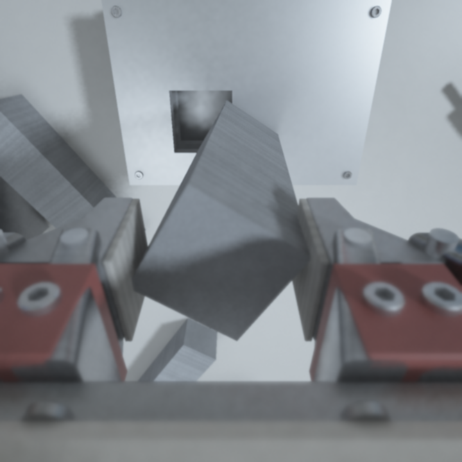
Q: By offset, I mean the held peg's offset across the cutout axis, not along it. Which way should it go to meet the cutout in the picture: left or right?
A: Left
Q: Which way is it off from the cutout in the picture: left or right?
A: Right
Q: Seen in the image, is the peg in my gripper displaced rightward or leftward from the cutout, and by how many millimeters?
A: Rightward, 16.0 mm
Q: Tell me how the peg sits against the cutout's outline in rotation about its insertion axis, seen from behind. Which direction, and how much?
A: Clockwise, 32 degrees
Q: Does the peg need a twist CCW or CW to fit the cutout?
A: It needs a 32° twist CCW.
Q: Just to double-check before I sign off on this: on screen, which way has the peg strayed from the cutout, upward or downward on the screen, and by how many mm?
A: Downward, 8.9 mm
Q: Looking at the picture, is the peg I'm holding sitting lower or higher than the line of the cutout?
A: lower
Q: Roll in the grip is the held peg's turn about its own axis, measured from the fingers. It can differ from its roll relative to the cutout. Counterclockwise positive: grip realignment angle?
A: +32°
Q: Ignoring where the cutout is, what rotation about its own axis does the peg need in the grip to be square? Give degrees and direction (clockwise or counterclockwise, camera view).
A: 32° counterclockwise
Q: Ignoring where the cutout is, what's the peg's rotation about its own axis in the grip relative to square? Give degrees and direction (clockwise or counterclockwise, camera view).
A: 32° clockwise
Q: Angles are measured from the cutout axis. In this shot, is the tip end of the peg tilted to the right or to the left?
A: It's tilted to the right.
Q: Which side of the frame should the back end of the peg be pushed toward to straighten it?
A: Right
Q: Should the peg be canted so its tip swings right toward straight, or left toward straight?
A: Left
